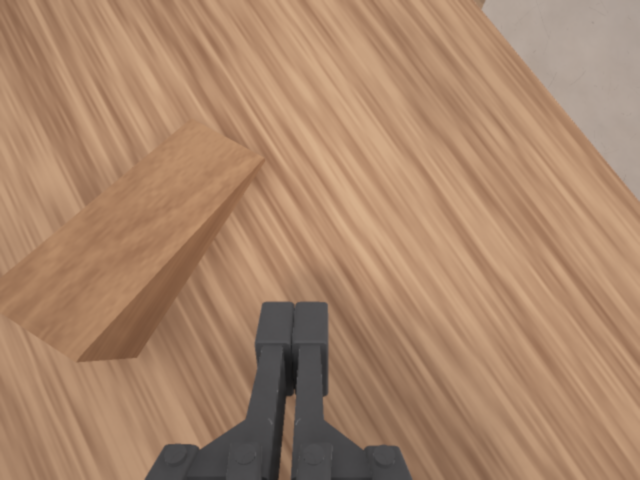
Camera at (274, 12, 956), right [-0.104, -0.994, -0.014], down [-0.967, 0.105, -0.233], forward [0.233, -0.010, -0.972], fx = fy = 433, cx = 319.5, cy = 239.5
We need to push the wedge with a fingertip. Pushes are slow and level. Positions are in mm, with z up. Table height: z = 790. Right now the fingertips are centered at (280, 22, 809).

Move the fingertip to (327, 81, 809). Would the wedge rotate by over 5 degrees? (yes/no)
yes

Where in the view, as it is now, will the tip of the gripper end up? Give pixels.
(119, 212)

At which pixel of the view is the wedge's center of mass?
(132, 253)

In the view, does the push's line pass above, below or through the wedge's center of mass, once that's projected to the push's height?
Above it

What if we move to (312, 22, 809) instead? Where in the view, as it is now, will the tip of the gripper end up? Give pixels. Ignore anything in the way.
(287, 235)

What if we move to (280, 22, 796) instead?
(298, 330)
